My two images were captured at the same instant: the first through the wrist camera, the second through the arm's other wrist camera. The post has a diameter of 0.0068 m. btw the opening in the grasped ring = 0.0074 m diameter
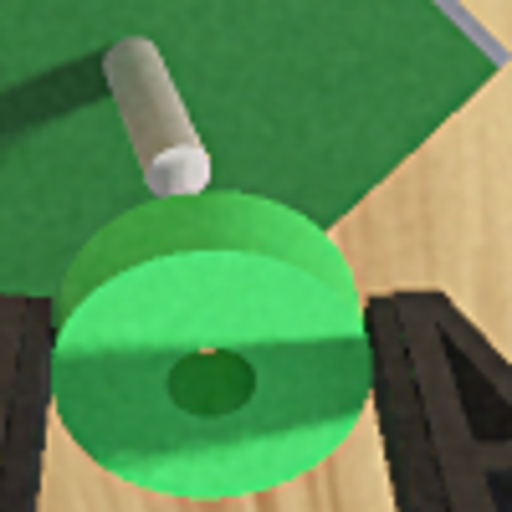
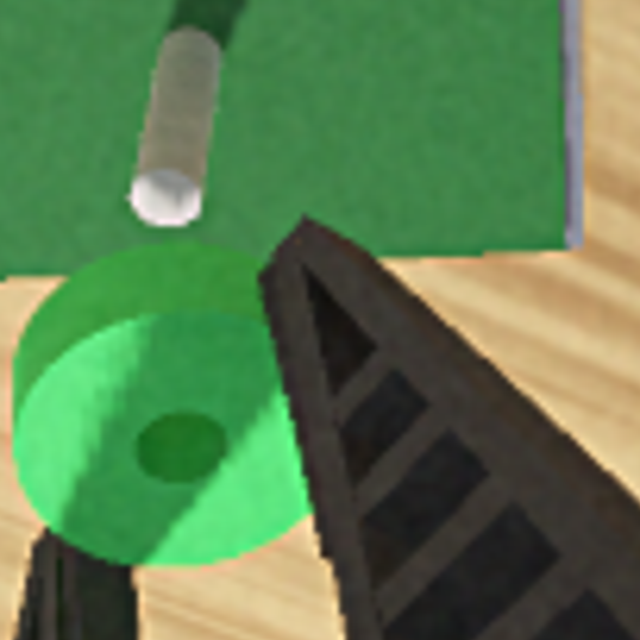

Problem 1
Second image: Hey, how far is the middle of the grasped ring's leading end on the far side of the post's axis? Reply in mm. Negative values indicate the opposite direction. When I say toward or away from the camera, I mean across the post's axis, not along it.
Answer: -2.2
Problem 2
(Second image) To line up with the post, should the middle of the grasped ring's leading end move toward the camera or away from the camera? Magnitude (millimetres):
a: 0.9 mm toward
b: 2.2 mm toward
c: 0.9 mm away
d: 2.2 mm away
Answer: d
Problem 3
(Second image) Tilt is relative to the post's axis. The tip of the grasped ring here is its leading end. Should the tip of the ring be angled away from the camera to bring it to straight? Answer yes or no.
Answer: no
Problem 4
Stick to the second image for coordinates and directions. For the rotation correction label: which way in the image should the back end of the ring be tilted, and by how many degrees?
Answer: Left, 10°
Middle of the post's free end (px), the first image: [178, 173]
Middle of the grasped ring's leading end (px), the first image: [208, 317]
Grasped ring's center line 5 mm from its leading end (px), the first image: [210, 350]
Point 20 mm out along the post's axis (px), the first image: [229, 291]
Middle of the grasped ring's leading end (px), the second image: [170, 373]
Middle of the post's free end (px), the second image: [165, 198]
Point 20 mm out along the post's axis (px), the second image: [139, 344]
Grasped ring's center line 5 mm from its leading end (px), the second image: [176, 411]
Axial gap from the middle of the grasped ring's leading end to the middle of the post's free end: 25.0 mm
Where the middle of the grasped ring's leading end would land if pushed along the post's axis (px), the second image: [199, 185]
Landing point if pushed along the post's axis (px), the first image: [147, 164]
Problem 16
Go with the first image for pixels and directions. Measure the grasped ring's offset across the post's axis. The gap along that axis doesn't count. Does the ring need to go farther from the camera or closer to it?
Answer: Farther from the camera, by 2.6 mm.
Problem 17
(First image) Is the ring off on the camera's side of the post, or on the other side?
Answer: the camera's side
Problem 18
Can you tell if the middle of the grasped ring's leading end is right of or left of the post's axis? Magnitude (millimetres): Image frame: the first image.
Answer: 2.7 mm left
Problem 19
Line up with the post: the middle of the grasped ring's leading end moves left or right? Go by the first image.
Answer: Right
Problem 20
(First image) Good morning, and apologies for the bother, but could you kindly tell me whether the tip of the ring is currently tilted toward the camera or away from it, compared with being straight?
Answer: Away
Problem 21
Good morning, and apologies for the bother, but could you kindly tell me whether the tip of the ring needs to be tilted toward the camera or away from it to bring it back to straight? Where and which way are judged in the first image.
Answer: Toward
